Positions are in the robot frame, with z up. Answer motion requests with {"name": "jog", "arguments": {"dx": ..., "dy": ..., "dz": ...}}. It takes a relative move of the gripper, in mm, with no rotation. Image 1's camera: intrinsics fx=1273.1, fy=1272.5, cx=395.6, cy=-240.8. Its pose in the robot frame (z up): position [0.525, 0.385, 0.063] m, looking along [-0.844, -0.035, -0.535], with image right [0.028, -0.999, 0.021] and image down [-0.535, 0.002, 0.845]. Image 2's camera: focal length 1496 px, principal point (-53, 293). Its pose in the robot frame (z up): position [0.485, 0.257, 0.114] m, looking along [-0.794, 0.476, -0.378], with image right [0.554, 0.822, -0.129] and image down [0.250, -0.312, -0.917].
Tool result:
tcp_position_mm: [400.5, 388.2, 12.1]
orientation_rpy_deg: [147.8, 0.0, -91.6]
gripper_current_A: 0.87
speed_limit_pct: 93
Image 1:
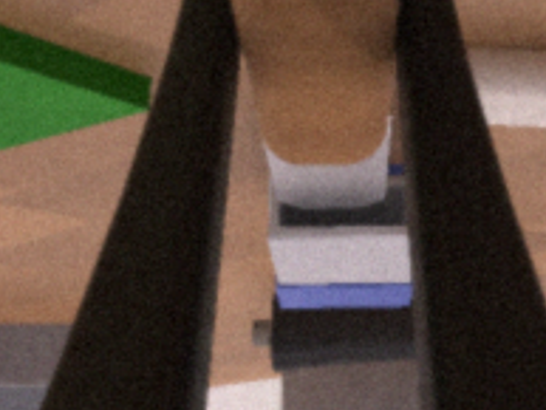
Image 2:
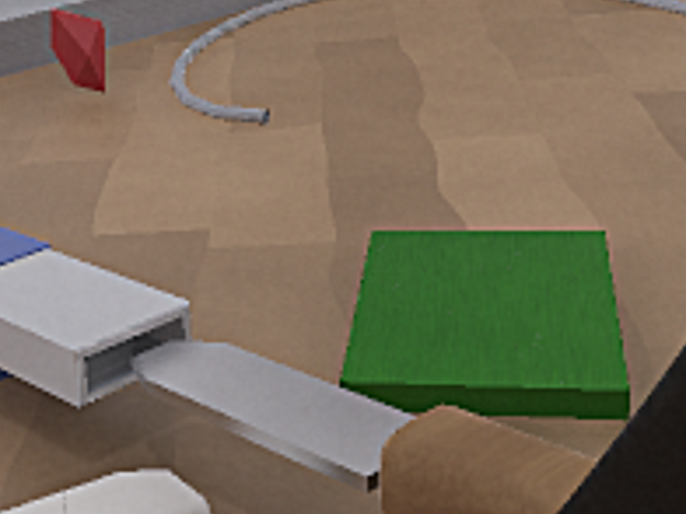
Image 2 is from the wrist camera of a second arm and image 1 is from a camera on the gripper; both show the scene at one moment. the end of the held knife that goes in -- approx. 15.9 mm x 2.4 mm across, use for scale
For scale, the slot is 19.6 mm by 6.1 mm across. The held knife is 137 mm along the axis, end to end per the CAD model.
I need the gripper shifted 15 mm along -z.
{"name": "jog", "arguments": {"dx": 0.0, "dy": 0.0, "dz": -15.0}}
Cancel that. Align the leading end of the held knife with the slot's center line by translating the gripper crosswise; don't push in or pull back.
{"name": "jog", "arguments": {"dx": 0.0, "dy": -1.7, "dz": -0.1}}
